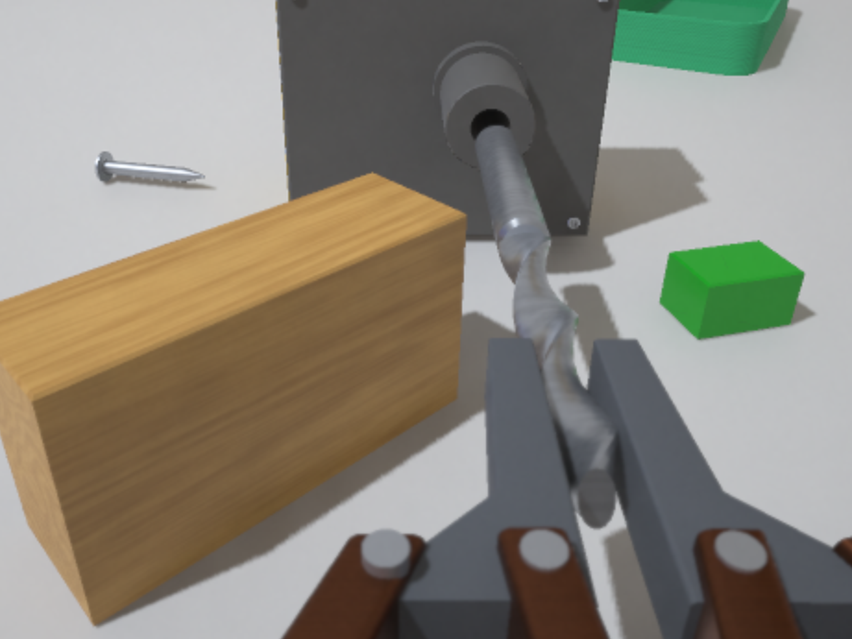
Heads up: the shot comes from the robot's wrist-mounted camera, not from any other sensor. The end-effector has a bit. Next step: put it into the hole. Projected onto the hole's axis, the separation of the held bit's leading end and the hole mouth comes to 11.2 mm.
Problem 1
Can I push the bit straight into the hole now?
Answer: Yes. It's lined up and straight, so guide it straight in.
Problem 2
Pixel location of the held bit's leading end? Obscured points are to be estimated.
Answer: (495, 143)
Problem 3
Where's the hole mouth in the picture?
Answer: (490, 128)
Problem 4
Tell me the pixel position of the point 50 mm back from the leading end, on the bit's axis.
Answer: (522, 240)
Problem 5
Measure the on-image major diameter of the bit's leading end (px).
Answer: 33 px
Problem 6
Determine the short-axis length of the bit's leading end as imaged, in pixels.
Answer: 30 px
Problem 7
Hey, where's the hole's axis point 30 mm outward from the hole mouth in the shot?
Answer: (503, 173)
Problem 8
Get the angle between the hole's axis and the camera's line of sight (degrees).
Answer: 21°
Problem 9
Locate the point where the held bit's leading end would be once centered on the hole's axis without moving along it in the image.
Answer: (494, 143)
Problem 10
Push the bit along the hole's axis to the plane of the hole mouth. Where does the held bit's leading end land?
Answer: (490, 128)
